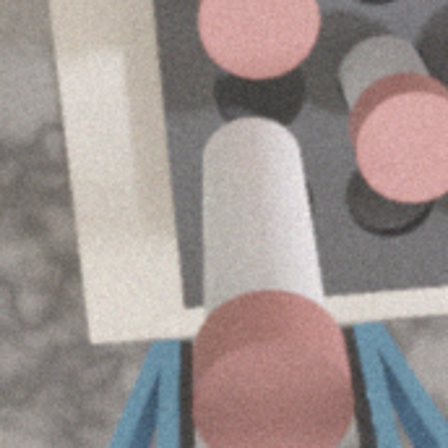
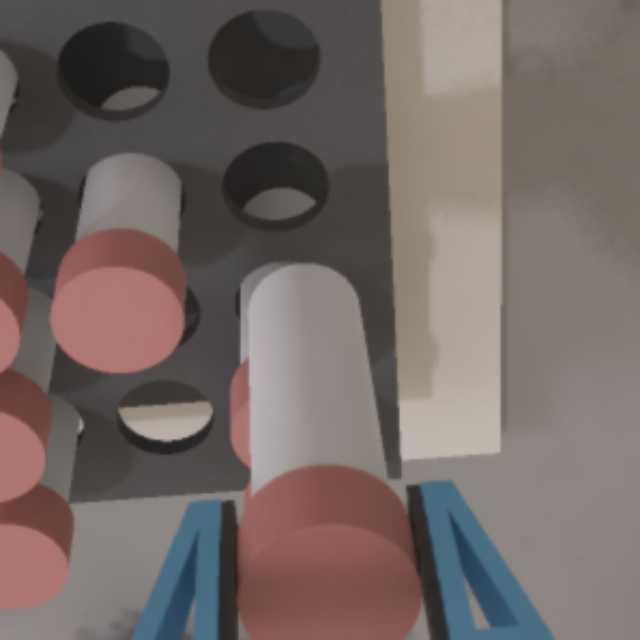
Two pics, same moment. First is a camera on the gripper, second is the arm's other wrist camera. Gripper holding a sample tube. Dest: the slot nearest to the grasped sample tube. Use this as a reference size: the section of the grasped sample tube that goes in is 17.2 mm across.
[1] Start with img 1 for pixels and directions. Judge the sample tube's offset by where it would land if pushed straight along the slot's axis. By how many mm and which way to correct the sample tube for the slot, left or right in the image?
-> 3.3 mm right
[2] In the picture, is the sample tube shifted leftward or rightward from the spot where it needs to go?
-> It's shifted leftward.
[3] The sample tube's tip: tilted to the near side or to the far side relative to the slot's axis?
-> Near side
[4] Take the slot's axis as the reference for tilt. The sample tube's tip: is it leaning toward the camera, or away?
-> toward
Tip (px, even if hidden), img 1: (251, 158)
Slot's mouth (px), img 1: (259, 90)
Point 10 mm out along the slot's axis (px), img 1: (262, 109)
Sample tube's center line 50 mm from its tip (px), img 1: (268, 356)
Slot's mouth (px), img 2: (275, 187)
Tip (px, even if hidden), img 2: (303, 309)
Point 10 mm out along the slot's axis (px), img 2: (277, 220)
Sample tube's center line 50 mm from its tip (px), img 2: (324, 540)
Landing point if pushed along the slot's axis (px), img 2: (294, 189)
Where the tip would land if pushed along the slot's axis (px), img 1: (243, 89)
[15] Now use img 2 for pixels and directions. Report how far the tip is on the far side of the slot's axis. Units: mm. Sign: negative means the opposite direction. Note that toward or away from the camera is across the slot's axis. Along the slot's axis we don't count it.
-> 0.6
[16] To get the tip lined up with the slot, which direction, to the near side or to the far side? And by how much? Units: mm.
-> Near side, 0.6 mm
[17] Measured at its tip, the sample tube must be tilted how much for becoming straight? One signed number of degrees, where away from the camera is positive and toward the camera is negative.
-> -6.8°
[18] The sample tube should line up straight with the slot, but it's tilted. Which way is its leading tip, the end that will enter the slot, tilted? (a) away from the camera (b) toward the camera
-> a
